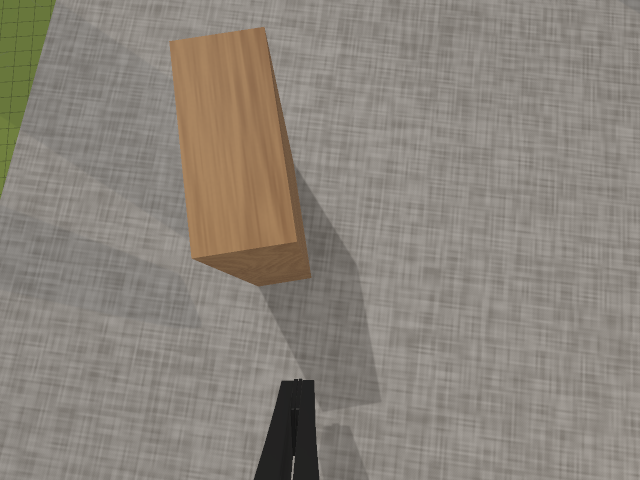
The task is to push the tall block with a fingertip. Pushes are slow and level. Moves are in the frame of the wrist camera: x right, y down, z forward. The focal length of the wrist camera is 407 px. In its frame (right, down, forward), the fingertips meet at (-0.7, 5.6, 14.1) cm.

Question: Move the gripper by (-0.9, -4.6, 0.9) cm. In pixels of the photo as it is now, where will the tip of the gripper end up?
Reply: (274, 265)

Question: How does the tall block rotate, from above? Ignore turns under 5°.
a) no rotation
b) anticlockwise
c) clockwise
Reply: a

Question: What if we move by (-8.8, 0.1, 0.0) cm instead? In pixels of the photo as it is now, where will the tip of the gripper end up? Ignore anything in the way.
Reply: (44, 403)

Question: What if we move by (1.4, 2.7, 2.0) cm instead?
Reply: (335, 449)

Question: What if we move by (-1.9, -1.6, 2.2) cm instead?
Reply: (255, 338)

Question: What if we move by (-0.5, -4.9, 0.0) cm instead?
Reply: (284, 260)
